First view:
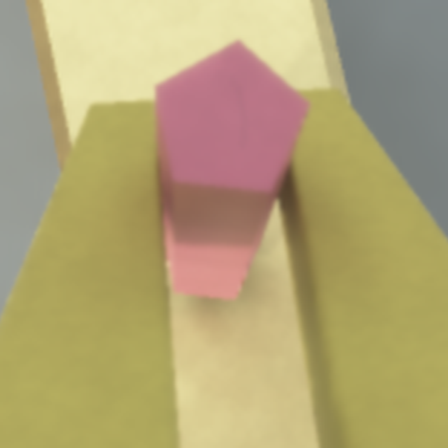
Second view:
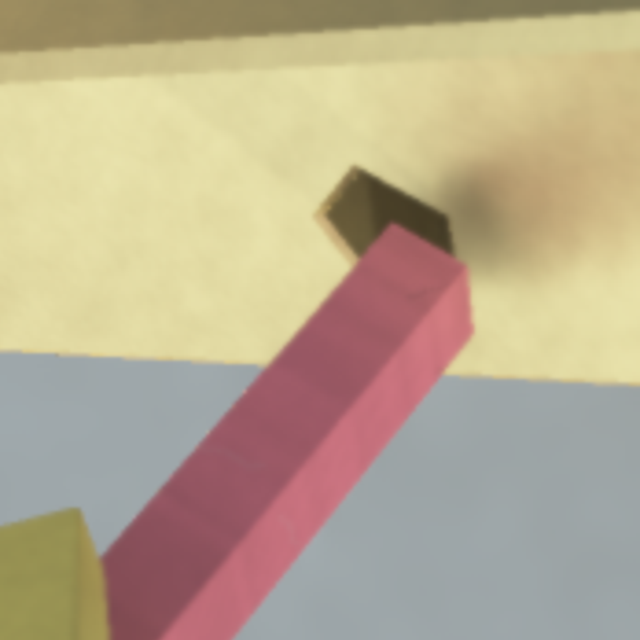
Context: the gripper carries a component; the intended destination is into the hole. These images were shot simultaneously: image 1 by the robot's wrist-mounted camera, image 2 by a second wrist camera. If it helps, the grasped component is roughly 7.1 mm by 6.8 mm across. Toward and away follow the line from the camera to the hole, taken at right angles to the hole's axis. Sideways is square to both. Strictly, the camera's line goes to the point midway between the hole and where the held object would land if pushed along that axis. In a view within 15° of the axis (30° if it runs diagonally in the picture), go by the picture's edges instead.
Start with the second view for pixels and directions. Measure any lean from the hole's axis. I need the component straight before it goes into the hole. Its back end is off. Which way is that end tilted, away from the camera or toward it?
Toward the camera.
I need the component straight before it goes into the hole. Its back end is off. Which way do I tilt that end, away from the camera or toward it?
Away from the camera.
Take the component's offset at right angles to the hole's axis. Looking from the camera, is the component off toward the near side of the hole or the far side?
Near side
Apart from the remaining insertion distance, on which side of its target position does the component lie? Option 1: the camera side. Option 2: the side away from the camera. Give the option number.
1
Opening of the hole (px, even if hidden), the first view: [207, 211]
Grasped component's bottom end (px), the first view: [209, 254]
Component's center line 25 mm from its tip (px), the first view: [216, 207]
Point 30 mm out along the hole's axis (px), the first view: [194, 133]
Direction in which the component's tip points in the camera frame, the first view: [-0.05, 0.19, 0.98]
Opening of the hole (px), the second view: [389, 240]
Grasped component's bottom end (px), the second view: [418, 283]
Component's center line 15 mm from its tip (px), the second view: [264, 467]
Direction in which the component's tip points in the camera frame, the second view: [0.58, -0.46, 0.67]
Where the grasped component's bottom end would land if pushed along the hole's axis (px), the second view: [447, 248]
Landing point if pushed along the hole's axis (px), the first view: [210, 259]
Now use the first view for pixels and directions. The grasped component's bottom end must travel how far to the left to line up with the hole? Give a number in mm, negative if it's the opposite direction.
0
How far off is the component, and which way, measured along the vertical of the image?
4 mm toward the bottom
